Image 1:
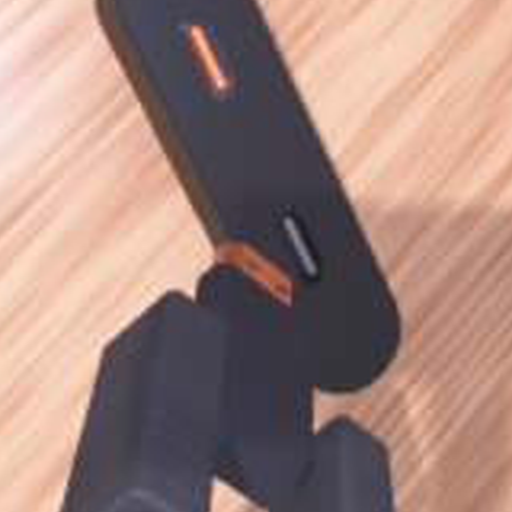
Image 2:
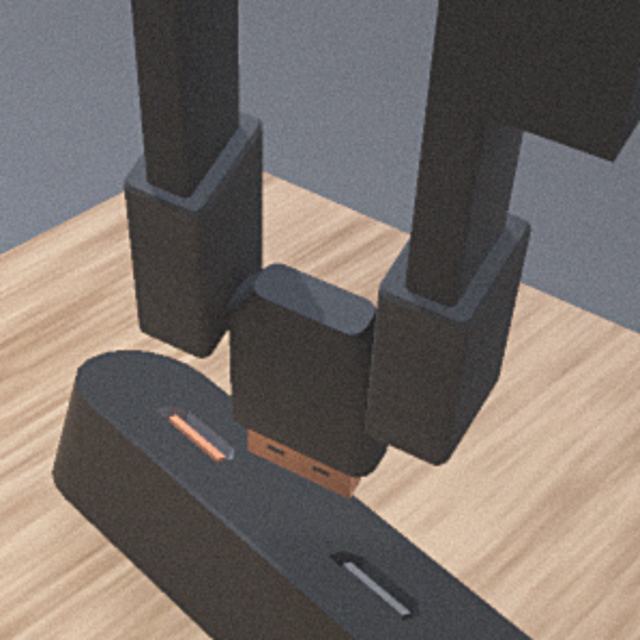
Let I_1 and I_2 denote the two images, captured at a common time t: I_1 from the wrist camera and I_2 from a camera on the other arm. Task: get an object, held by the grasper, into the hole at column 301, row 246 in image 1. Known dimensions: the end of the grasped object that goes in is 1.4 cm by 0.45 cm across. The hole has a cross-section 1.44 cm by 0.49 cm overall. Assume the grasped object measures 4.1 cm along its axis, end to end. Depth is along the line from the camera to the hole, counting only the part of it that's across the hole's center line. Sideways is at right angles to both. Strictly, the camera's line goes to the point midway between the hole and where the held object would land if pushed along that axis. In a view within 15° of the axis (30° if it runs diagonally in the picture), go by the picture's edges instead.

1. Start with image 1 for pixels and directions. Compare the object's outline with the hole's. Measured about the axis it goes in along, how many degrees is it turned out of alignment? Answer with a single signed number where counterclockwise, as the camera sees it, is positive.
+24 degrees

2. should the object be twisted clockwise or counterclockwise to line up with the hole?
clockwise

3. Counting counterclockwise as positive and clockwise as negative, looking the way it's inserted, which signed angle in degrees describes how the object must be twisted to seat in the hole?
-24°

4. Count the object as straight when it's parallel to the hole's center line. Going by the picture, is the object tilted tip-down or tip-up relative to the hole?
tip-up

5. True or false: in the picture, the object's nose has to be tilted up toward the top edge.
False

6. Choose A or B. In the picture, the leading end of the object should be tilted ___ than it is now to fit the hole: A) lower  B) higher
A

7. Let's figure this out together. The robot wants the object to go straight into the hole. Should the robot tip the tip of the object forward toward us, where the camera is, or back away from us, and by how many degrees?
Forward toward us, 8 degrees.

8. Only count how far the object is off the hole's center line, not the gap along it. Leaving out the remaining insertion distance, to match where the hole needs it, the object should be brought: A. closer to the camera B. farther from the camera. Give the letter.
B

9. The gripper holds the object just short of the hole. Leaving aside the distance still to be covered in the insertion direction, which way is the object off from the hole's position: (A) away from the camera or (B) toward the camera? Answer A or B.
B

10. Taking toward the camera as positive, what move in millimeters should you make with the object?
-13.5 mm

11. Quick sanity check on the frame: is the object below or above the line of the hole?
Below

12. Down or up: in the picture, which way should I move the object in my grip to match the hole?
up

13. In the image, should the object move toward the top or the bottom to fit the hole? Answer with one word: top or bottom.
top
